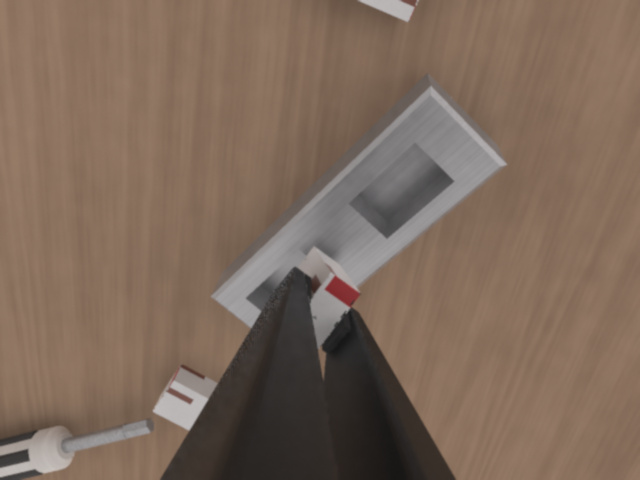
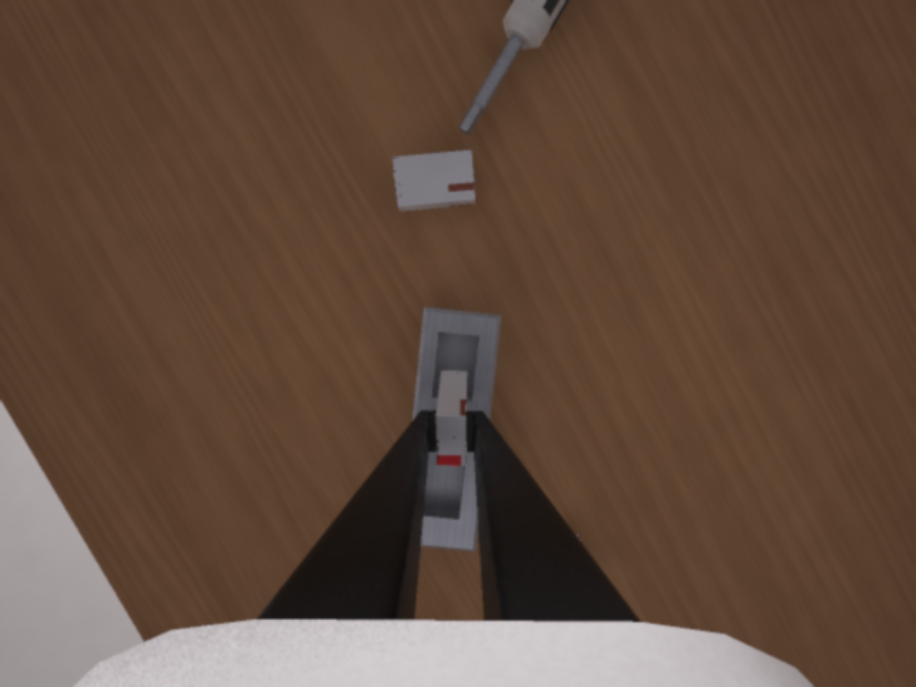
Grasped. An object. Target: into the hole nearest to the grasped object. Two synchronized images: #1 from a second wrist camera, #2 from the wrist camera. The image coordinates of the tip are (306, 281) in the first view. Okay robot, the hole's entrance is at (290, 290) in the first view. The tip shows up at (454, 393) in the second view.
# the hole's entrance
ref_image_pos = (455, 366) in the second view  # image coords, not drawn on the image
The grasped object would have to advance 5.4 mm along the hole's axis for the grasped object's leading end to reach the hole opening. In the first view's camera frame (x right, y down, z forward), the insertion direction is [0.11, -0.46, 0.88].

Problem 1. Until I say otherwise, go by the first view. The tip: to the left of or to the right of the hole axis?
Right
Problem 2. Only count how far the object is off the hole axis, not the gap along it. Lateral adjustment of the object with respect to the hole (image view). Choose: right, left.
Left
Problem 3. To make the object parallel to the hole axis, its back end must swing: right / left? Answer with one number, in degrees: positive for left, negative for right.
10
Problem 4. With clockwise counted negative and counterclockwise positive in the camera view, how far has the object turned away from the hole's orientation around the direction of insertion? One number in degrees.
+5°
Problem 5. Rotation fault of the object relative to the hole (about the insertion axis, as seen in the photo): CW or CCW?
CCW
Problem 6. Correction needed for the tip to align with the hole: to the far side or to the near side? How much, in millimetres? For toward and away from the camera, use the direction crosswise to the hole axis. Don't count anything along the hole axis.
Far side, 7.8 mm
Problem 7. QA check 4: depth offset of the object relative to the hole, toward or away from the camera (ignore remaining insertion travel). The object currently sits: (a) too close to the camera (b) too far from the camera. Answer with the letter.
a
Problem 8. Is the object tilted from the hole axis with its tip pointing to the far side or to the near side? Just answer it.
Far side
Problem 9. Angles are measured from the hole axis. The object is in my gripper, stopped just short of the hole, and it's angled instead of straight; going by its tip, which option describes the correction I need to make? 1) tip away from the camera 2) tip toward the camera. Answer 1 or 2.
2
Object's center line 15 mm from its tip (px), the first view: (314, 297)
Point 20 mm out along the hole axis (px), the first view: (278, 332)
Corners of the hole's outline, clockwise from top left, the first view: (245, 298), (298, 249), (336, 281), (282, 328)
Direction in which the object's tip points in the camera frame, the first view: [-0.14, -0.20, 0.97]
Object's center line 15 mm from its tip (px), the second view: (452, 417)
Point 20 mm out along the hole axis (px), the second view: (455, 372)
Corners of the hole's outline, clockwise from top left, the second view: (438, 331), (479, 335), (472, 401), (431, 397)
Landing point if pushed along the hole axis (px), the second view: (454, 391)
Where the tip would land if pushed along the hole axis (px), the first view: (309, 271)
